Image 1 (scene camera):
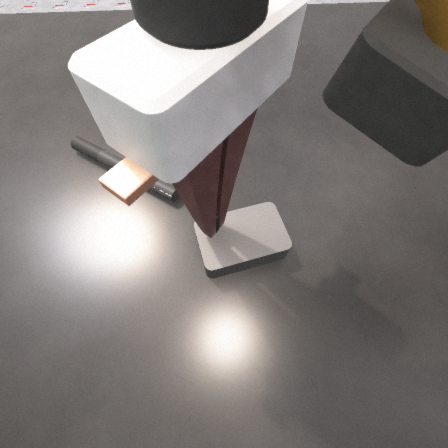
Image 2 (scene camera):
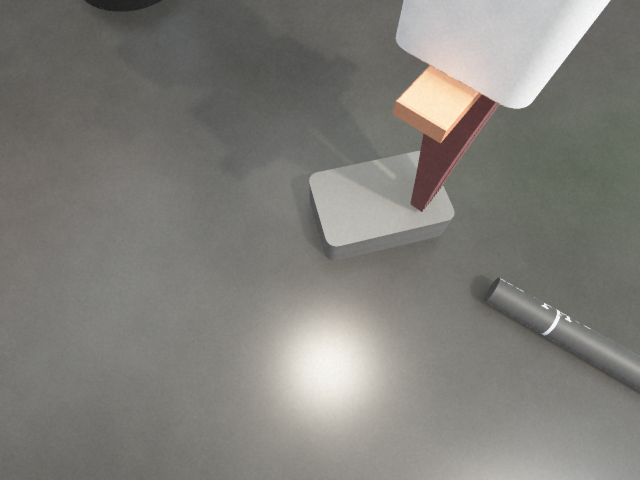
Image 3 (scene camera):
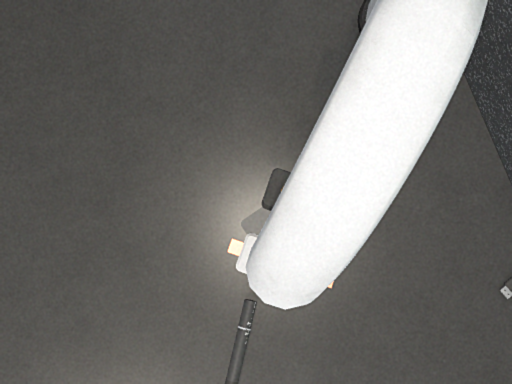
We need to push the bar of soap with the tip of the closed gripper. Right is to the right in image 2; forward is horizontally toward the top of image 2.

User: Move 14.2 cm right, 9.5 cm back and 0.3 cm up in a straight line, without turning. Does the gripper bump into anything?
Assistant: No
